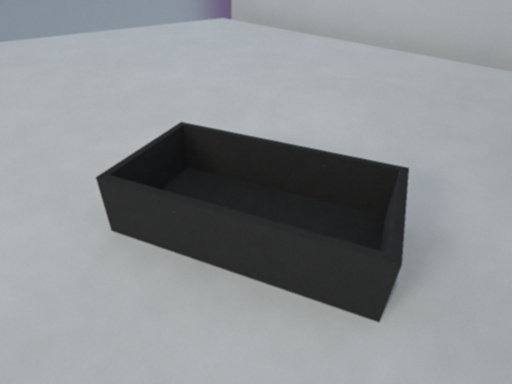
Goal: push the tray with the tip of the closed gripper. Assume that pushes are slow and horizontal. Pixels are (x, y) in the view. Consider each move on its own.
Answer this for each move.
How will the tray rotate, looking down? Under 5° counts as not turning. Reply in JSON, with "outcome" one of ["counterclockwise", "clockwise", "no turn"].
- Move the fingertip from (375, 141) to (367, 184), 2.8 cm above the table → {"outcome": "clockwise"}
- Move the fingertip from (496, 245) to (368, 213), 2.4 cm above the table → {"outcome": "no turn"}
